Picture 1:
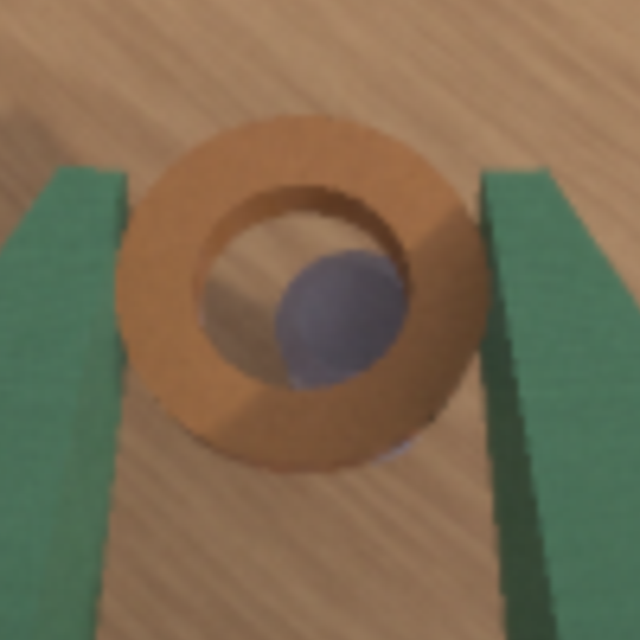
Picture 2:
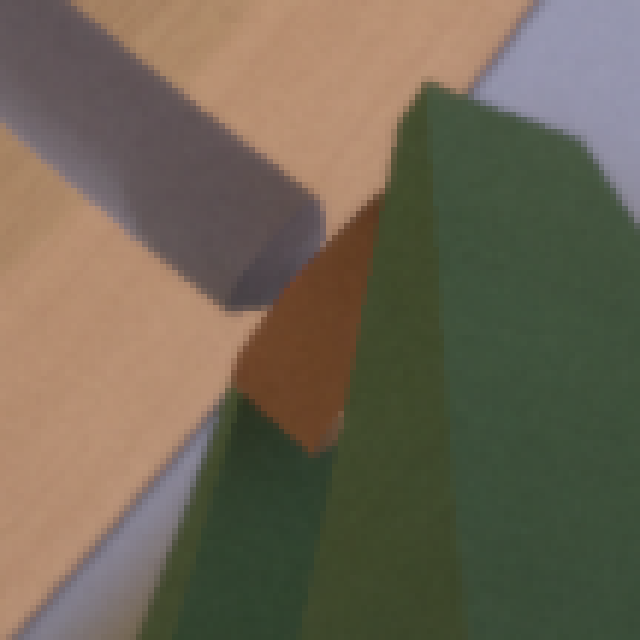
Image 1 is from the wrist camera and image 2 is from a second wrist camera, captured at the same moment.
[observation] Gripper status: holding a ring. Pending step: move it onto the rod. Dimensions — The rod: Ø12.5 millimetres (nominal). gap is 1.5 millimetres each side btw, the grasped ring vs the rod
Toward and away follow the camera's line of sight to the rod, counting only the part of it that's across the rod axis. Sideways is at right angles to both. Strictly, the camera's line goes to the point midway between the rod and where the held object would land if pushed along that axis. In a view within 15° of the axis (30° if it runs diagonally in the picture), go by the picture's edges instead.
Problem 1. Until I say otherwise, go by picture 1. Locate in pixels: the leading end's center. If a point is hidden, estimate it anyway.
x=303, y=308
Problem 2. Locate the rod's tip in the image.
x=354, y=318
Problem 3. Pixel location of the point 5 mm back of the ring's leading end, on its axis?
x=302, y=295
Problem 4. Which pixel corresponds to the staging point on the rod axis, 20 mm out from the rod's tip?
x=346, y=249
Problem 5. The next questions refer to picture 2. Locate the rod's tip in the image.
x=293, y=270
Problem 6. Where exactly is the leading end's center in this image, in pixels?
x=343, y=265
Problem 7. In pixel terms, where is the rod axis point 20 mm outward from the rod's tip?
x=493, y=414
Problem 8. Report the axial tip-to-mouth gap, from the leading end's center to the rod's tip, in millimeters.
3.4 mm
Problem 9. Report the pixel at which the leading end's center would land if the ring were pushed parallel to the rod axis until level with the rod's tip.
x=310, y=240
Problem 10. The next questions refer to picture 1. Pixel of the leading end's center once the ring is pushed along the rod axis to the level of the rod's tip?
x=305, y=318
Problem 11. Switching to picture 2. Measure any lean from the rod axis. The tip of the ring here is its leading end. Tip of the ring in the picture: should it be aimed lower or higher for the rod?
lower
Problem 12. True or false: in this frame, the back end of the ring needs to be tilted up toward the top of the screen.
True
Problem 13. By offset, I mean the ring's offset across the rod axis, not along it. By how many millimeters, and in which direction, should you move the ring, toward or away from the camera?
2.5 mm away from the camera
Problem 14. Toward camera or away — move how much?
2.5 mm away from the camera.
